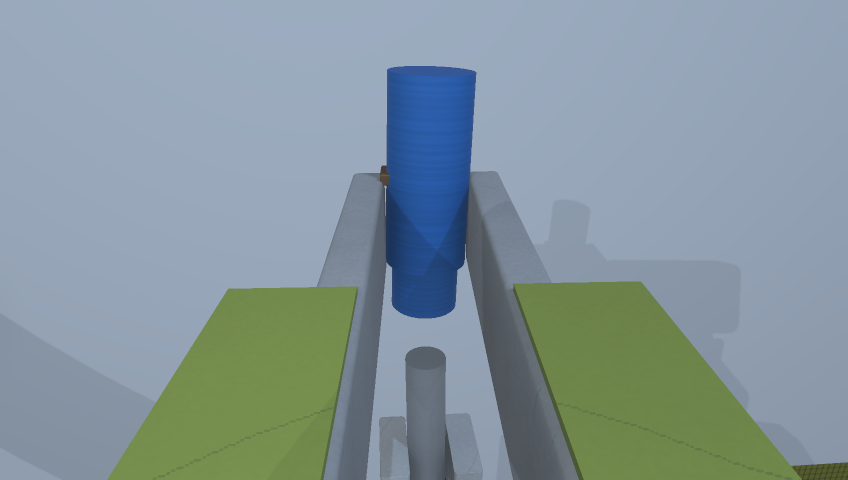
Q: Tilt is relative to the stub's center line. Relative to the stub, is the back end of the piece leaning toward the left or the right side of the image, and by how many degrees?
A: Toward the right side, 2 degrees

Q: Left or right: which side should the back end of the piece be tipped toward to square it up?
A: Left

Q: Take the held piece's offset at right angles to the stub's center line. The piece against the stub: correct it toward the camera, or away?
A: toward the camera

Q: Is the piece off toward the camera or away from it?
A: away

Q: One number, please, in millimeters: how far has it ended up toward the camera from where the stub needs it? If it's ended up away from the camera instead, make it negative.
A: -5 mm
